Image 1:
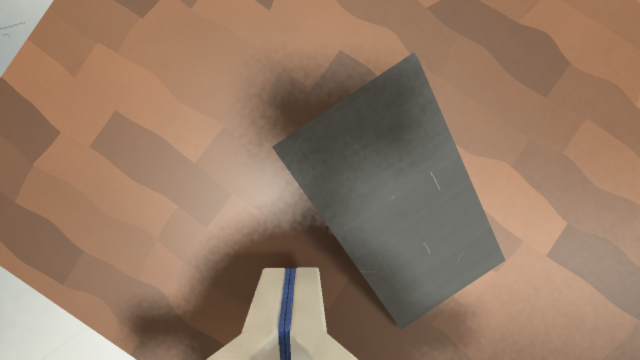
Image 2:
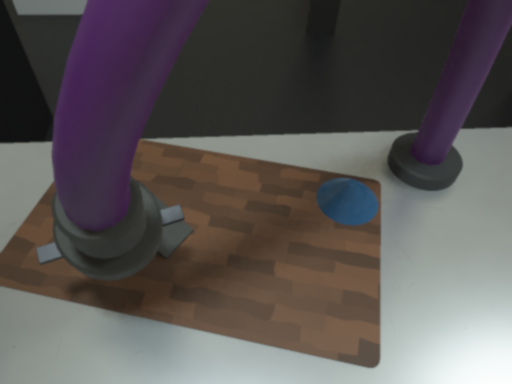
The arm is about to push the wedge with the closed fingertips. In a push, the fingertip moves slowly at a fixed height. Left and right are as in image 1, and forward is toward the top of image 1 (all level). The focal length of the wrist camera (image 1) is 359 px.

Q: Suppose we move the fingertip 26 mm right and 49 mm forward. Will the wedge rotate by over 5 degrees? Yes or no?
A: Yes

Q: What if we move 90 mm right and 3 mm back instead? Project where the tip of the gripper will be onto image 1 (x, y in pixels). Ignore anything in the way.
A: (557, 292)
